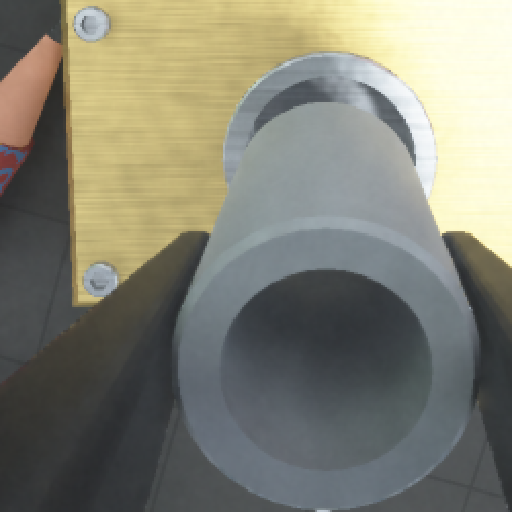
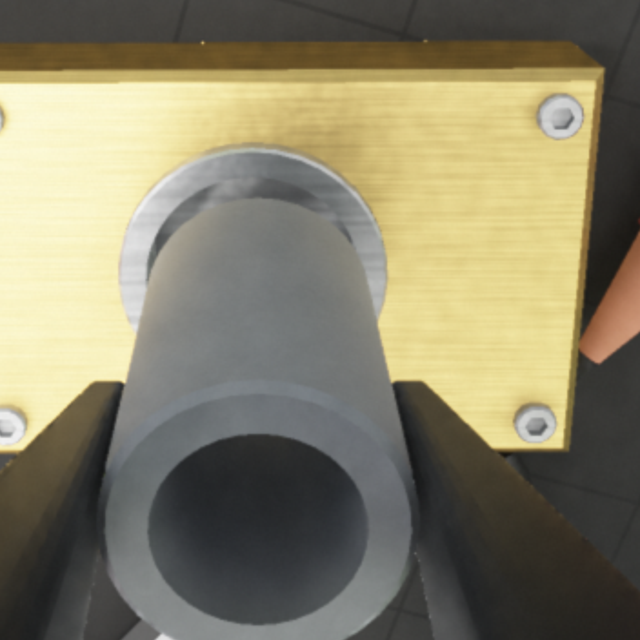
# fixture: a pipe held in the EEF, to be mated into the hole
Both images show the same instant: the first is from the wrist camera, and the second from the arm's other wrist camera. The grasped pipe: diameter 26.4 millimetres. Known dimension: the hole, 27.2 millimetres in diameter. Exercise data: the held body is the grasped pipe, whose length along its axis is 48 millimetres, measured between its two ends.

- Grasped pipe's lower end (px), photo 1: [326, 191]
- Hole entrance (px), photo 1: [330, 160]
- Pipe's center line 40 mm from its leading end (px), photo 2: [258, 483]
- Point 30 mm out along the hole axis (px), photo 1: [331, 227]
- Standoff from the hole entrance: 11.6 mm
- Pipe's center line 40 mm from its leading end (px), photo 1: [326, 327]

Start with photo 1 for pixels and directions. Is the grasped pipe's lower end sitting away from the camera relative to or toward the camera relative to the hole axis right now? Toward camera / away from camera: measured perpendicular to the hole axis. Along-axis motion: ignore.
Away

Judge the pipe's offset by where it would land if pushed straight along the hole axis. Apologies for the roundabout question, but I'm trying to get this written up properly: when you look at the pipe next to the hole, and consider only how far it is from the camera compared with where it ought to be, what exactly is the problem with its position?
It's too far from the camera

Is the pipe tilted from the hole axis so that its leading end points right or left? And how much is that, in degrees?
0.0 degrees
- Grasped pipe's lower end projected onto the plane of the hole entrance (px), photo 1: [326, 169]
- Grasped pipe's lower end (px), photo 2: [258, 305]
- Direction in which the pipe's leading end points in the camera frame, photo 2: [0.00, -0.33, 0.94]
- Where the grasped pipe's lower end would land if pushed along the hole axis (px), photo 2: [258, 269]
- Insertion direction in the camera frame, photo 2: [0.00, -0.34, 0.94]
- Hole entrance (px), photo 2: [252, 279]

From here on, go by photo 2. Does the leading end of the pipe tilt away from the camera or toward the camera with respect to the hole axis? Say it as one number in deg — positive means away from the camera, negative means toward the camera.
0.6

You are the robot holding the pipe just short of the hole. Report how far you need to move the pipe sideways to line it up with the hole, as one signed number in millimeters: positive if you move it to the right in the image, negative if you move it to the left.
-0.7 mm

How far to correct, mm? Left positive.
0.7 mm
